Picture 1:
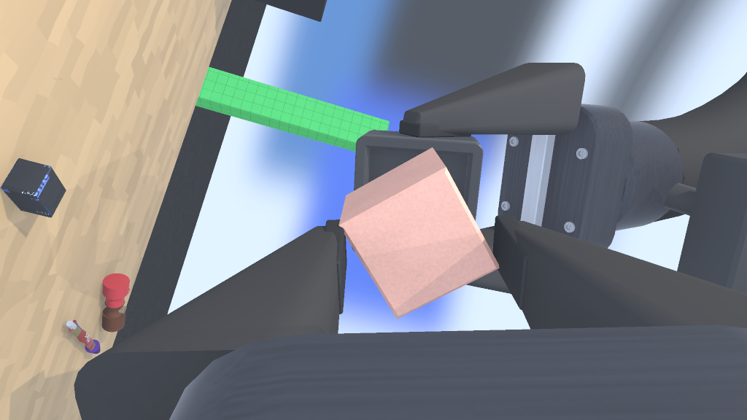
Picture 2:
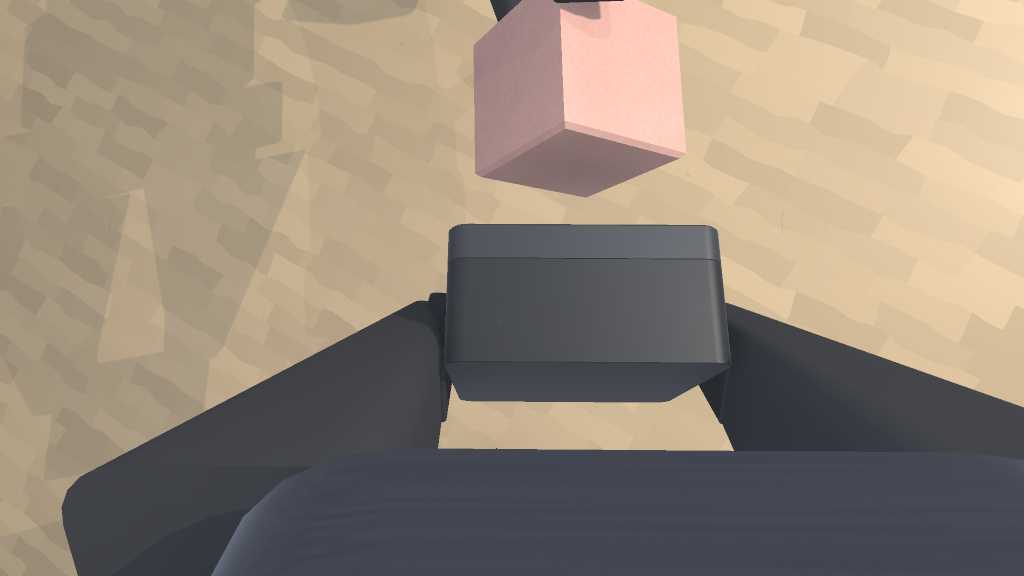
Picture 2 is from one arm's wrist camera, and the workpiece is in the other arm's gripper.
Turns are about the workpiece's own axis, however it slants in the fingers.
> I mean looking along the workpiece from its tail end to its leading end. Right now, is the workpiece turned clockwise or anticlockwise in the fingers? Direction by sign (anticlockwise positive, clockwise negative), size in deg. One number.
28

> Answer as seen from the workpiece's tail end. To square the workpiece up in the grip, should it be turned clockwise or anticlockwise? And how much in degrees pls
clockwise, 28°

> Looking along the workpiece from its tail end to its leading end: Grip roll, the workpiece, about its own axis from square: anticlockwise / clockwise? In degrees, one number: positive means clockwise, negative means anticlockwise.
-28
